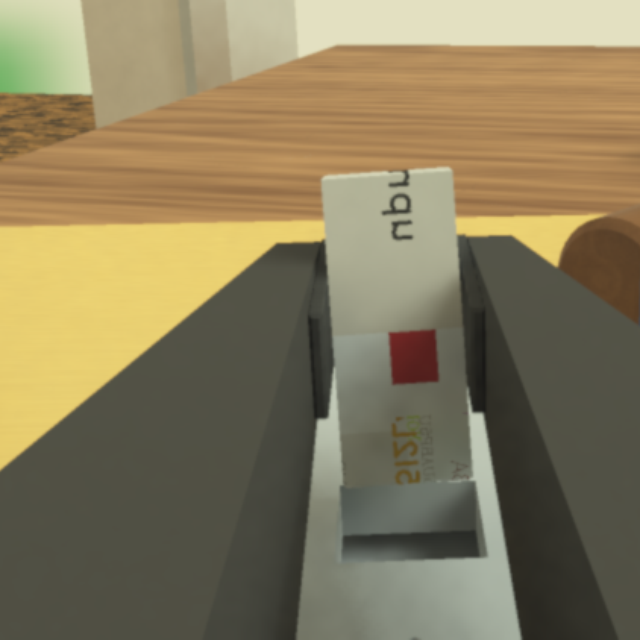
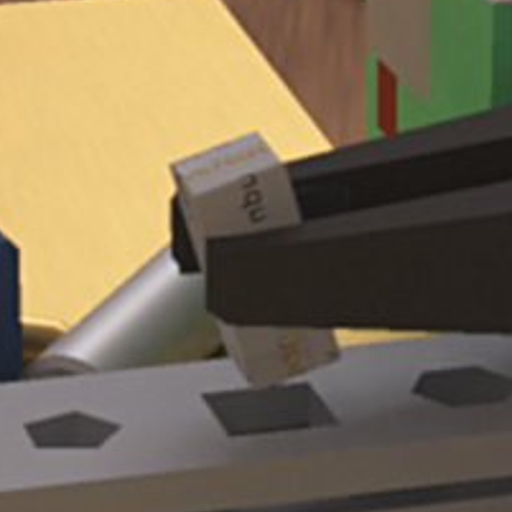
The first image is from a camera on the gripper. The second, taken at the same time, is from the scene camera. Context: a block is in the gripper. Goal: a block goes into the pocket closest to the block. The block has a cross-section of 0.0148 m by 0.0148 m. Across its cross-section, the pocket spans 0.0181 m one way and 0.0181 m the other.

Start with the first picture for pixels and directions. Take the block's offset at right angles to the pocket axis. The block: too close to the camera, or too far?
Too close
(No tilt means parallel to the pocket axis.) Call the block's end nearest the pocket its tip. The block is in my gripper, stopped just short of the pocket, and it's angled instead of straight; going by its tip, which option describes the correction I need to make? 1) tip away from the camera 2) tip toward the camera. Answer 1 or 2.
1
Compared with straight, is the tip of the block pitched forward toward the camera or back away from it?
The tip is pitched forward toward the camera.
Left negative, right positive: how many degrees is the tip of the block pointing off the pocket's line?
2°
